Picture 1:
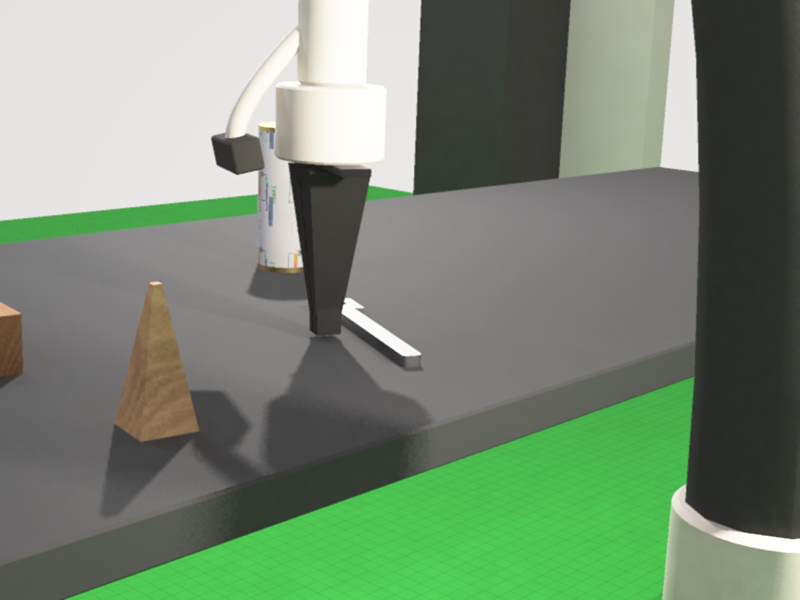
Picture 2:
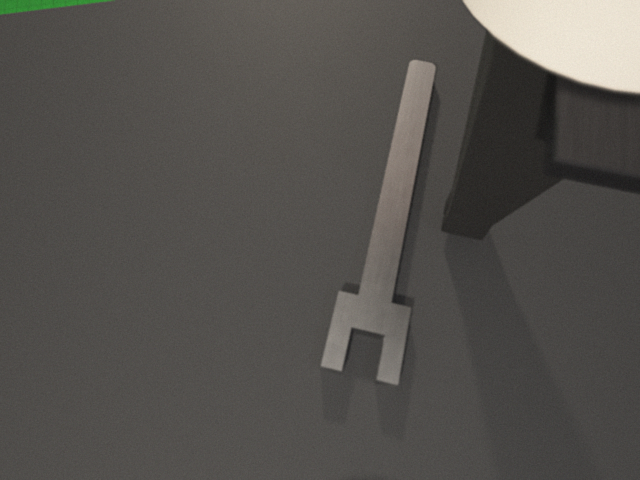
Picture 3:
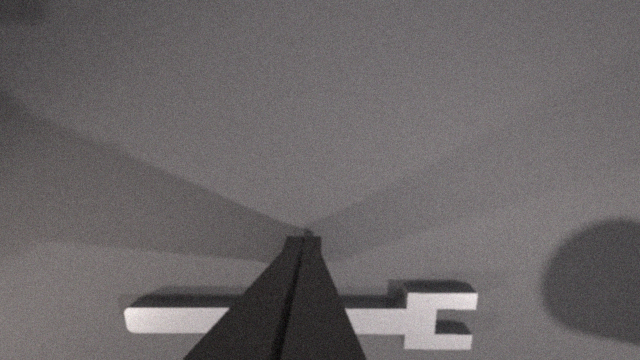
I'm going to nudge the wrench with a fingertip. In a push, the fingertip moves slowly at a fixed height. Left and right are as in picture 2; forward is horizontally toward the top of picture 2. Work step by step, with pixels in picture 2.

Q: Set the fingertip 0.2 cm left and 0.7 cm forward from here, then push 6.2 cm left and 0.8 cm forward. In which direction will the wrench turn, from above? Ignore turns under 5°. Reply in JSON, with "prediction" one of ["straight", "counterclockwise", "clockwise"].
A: Center of mass: (391, 213)
Path: (457, 207) to (327, 192)
Looking along the push, its line passes 0.7 cm right of the center of mass.
Pushing on the right turns it counterclockwise.
Answer: {"prediction": "counterclockwise"}
